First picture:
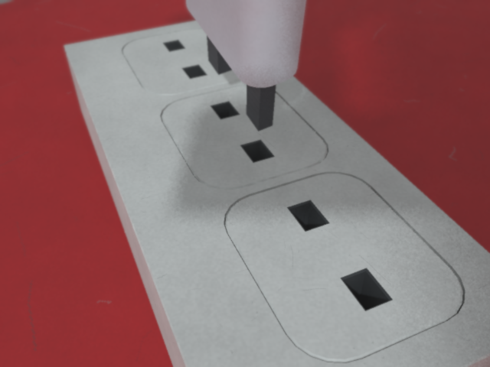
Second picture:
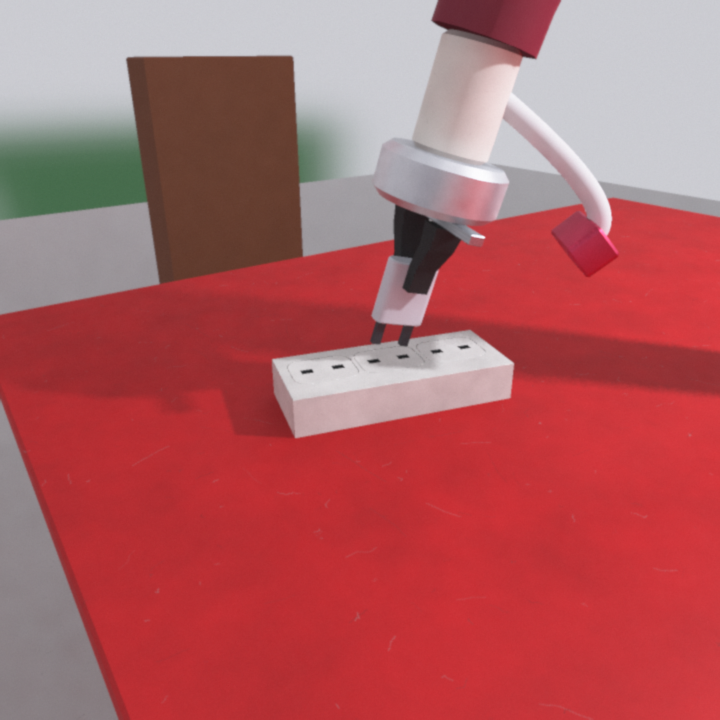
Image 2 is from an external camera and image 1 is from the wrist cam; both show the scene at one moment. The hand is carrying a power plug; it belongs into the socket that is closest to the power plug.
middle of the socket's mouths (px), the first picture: (240, 129)
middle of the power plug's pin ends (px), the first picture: (238, 92)
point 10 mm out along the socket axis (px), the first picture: (239, 97)
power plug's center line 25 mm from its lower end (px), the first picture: (238, 9)
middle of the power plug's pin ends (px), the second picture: (388, 344)
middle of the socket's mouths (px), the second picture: (388, 358)
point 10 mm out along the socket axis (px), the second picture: (388, 345)
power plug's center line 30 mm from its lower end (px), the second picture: (401, 305)
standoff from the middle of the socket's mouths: 0.0113 m
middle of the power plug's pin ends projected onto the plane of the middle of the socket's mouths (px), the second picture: (388, 358)
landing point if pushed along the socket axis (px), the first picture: (239, 129)
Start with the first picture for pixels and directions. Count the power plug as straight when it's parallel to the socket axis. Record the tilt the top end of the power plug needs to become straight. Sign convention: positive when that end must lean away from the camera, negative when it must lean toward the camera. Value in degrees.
15°
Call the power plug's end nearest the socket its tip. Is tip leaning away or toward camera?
away
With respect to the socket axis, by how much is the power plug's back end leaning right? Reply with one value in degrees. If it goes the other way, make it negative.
1
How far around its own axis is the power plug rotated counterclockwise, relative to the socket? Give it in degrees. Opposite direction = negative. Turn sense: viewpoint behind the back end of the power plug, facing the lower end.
4
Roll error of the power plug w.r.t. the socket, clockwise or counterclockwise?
counterclockwise
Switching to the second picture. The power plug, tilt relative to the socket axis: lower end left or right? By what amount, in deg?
left, 15 deg
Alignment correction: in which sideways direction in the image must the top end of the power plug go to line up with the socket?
Left
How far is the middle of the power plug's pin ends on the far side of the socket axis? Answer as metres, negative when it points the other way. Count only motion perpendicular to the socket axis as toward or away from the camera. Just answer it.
-0.0001
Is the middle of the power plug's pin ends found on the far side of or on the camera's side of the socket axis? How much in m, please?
camera's side, 0.0001 m
